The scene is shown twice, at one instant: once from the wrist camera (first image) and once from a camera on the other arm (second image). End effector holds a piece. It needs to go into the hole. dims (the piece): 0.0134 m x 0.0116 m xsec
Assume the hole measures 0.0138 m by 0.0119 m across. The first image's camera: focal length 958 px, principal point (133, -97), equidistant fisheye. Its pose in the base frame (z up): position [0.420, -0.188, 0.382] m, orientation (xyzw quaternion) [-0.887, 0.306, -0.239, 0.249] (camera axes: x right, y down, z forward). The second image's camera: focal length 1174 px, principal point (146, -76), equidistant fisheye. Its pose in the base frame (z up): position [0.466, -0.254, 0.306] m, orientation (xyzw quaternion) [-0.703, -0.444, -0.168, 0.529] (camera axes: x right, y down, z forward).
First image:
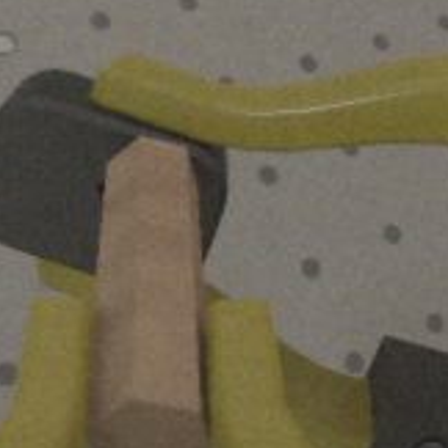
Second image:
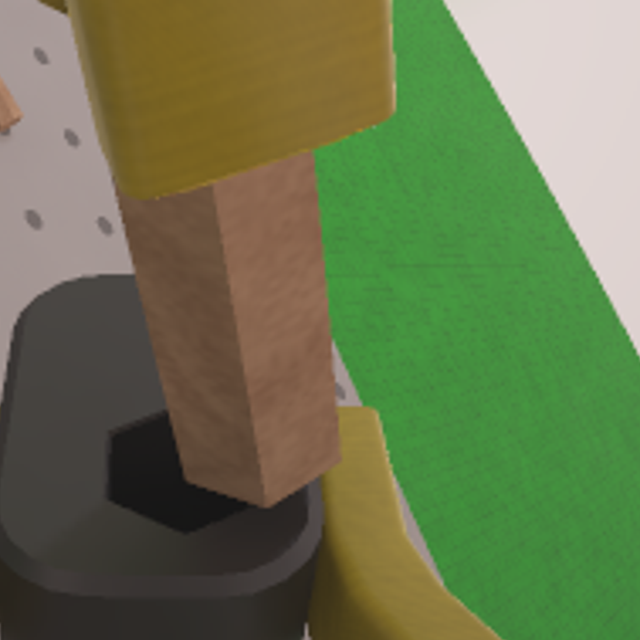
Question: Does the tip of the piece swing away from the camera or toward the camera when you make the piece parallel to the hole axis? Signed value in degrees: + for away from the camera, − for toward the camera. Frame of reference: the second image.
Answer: -7.7
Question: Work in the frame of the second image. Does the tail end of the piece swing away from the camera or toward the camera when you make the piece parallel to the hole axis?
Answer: away
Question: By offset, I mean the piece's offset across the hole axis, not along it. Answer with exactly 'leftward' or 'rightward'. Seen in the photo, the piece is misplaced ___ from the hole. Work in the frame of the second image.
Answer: rightward
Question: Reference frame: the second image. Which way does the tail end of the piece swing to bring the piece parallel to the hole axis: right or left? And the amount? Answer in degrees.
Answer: 8.9 degrees right
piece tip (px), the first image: (152, 174)
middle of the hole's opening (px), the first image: (142, 200)
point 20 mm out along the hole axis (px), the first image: (129, 255)
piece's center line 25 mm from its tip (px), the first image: (151, 277)
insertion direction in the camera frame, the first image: [0.09, -0.06, 0.99]
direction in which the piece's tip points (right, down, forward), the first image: [0.02, -0.25, 0.97]
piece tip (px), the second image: (260, 437)
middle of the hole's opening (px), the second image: (185, 465)
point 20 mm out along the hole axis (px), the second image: (192, 267)
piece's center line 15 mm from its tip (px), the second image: (238, 307)
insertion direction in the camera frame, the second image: [-0.01, 0.93, 0.36]
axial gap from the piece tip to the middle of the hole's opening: 3.3 mm
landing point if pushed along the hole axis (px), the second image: (257, 465)
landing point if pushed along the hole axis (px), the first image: (153, 167)
